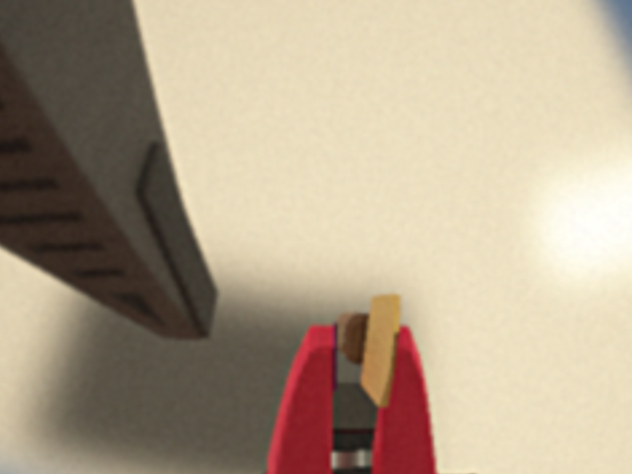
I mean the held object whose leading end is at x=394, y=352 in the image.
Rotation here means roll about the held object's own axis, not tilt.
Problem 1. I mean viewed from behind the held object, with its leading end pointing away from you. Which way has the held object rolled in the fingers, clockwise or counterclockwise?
Counterclockwise
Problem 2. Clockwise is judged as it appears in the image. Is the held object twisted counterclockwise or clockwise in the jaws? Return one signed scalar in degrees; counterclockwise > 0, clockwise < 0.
-7
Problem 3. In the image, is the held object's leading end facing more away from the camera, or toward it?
Toward
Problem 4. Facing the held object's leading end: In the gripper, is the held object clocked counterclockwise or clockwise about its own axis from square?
Clockwise
